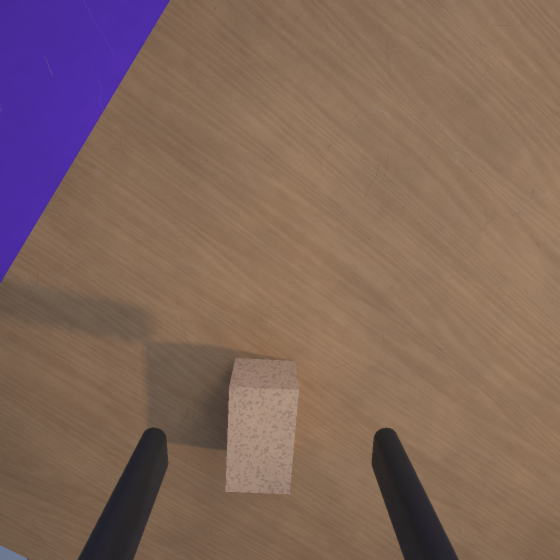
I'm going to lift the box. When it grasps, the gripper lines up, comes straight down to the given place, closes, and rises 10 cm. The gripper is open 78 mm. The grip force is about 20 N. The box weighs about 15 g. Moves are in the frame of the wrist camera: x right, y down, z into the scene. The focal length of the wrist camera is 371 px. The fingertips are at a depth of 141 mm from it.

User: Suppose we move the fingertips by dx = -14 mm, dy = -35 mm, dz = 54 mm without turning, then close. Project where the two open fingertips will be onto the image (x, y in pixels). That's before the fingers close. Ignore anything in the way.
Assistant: (172, 335) and (320, 336)

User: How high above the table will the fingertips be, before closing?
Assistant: 6 mm

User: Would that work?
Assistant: No.

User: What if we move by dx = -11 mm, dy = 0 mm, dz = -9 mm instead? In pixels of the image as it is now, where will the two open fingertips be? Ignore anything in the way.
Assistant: (130, 461) and (349, 461)

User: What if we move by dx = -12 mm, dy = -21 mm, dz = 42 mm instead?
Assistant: (169, 368) and (327, 369)
